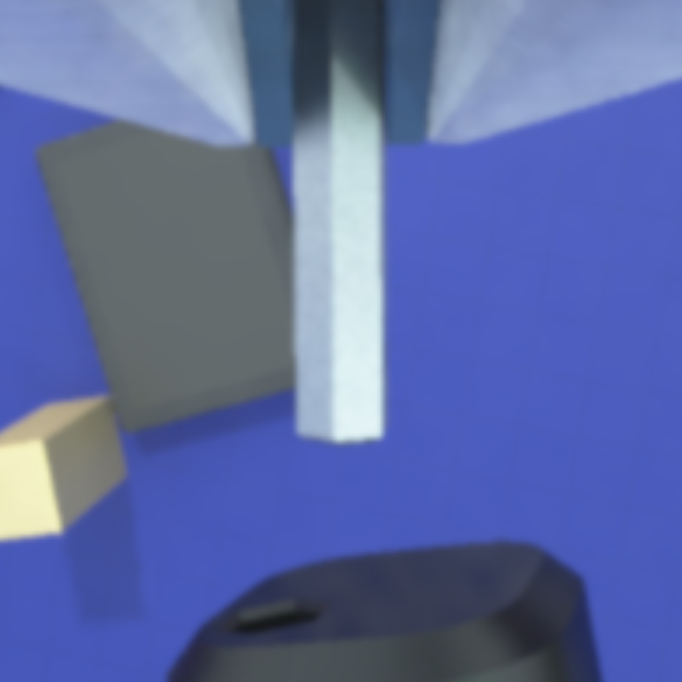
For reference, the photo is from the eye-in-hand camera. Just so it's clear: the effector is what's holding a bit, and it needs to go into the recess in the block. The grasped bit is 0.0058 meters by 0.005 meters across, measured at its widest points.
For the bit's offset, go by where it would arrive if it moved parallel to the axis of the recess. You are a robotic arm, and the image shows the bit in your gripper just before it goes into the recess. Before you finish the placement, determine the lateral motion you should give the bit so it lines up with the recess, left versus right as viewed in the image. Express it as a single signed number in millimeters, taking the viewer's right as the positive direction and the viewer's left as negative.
-6 mm
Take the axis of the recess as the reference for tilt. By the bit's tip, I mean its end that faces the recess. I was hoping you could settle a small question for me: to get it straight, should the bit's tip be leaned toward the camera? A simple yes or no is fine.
Yes
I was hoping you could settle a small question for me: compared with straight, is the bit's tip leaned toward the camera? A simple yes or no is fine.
No
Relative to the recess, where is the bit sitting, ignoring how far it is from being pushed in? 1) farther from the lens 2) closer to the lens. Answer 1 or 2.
2
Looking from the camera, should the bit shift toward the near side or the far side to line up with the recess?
Far side
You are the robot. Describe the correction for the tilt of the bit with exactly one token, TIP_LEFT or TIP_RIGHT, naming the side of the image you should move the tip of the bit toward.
TIP_RIGHT
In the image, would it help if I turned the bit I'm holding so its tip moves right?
Yes
